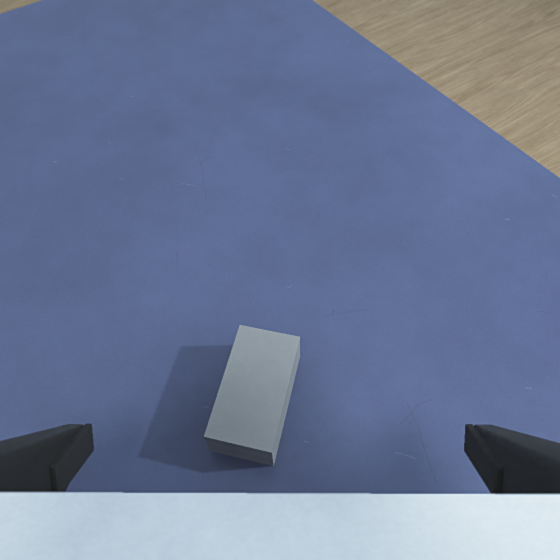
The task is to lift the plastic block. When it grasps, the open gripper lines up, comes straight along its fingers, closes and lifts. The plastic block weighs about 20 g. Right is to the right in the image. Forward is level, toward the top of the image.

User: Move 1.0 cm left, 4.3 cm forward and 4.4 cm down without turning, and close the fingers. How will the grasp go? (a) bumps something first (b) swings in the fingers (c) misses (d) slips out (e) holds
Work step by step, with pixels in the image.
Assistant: Open fingertips: (127, 361) and (385, 360)
Their height above the table: 2.5 cm
Way in: clear.
Between the pads: nothing. They close 0.5 cm to the side of it.
Answer: c

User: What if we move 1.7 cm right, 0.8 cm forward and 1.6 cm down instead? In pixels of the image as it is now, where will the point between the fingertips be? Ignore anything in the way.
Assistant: (336, 426)

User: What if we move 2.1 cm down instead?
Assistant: (279, 458)

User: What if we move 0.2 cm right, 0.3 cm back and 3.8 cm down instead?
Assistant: (287, 482)

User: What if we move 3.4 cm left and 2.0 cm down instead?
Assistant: (165, 458)

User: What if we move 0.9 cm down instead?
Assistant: (278, 447)

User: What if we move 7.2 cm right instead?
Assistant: (554, 434)
